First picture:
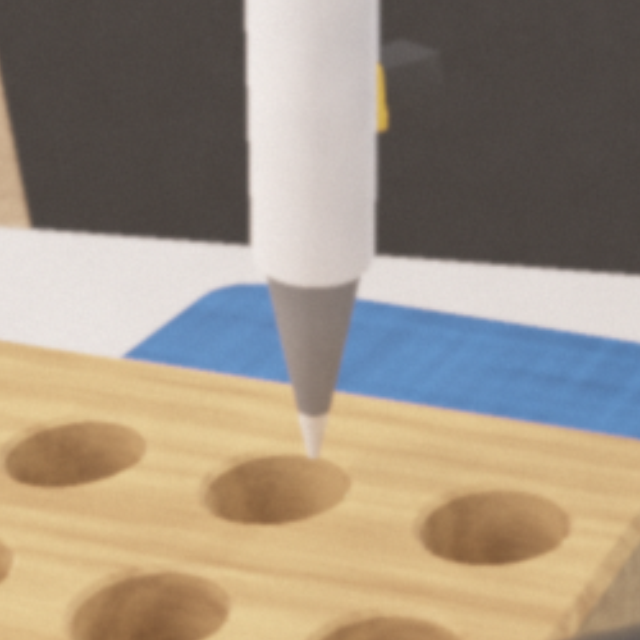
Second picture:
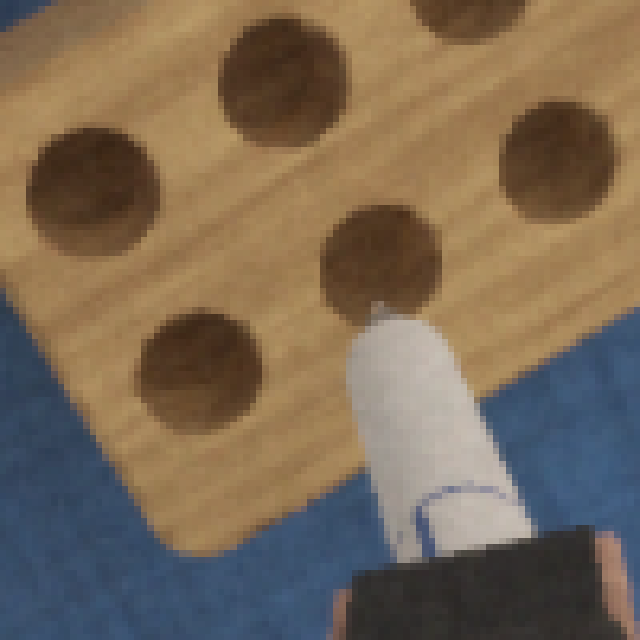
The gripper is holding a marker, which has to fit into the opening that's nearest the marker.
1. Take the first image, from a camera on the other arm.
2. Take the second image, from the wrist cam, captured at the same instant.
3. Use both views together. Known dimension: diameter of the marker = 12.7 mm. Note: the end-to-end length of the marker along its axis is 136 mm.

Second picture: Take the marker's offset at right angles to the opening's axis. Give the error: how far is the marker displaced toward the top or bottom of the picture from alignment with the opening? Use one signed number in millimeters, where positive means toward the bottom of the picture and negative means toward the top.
+4.5 mm
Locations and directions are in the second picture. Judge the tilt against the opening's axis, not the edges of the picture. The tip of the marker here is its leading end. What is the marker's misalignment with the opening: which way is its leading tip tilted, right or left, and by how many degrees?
Right, 9 degrees
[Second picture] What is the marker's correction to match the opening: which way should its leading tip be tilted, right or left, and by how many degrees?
Left, 9 degrees
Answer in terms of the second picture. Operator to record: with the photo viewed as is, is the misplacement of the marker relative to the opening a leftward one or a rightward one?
Leftward
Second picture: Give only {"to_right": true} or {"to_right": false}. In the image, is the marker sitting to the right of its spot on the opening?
{"to_right": false}
